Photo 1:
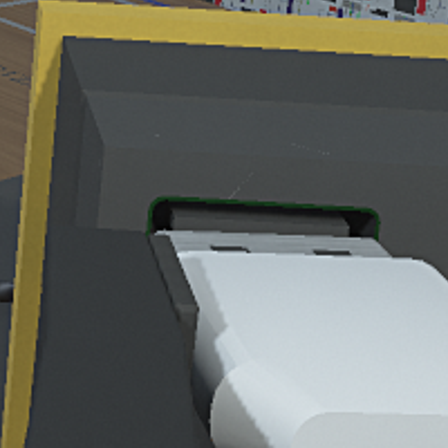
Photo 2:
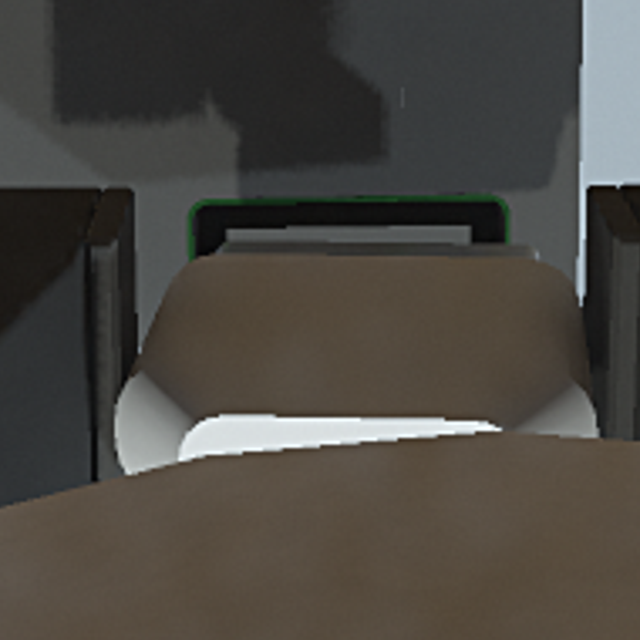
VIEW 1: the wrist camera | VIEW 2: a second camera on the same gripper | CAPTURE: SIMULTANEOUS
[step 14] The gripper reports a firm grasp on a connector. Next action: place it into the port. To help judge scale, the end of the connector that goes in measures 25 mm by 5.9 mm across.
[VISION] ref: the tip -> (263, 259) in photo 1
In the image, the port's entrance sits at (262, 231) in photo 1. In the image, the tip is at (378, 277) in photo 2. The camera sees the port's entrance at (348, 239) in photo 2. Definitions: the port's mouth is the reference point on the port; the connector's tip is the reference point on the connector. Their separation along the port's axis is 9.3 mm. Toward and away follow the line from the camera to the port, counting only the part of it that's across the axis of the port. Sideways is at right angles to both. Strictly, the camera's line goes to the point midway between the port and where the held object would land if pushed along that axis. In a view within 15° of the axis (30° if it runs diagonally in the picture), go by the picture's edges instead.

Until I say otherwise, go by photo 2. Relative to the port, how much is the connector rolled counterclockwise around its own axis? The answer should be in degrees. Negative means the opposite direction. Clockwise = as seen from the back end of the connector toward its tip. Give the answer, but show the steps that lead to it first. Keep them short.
Across its tip, its midline runs from (218, 275) to (539, 280)
Matched to the port, that would run from (218, 277) to (539, 278)
So it's rolled about 1° clockwise
Answer: -1
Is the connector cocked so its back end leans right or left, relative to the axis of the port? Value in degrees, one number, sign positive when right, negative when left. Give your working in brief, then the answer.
Tip at (378, 277)
30 mm back along its center line: (357, 412)
If it were straight, that would be at (391, 394)
The difference has a component of 33.3 px left
At about 15.25 px/mm, that's 33.3 / 15.25 = 2.2 mm
Its back end leans asin(2.2 / 30) = 4° that way, so its tip points right
Answer: -4
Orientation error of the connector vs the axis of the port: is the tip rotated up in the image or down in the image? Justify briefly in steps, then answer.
Tip at (378, 277)
30 mm back along its center line: (357, 412)
If it were straight, that would be at (391, 394)
The difference has a component of 18.7 px down in the image
At about 14.52 px/mm, that's 18.7 / 14.52 = 1.3 mm
Its back end leans asin(1.3 / 30) = 2° that way, so its tip points up in the image
Answer: Up
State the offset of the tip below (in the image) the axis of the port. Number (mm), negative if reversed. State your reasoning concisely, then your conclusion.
Tip at (378, 277), port at (348, 239)
Gap along the axis ≈ 9.3 mm
Pushed straight in, it lands at (374, 248)
Its miss has a component of 8.8 px down in the image
Scale that way ≈ 11.89 px/mm
Offset = 8.8 / 11.89 = 0.7 mm
Answer: 0.7
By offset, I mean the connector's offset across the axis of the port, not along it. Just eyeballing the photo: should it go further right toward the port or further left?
It should go further left.
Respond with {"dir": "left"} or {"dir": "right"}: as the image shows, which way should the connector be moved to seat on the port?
{"dir": "left"}
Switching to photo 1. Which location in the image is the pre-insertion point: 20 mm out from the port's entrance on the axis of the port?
(308, 313)
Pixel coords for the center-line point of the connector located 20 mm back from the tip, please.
(328, 342)
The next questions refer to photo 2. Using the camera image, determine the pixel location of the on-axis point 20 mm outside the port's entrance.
(353, 305)
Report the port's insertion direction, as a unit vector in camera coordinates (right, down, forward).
[0.01, -0.29, 0.96]
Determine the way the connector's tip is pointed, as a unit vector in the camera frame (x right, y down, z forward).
[0.08, -0.32, 0.94]
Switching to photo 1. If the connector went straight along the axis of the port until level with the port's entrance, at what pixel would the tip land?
(244, 224)
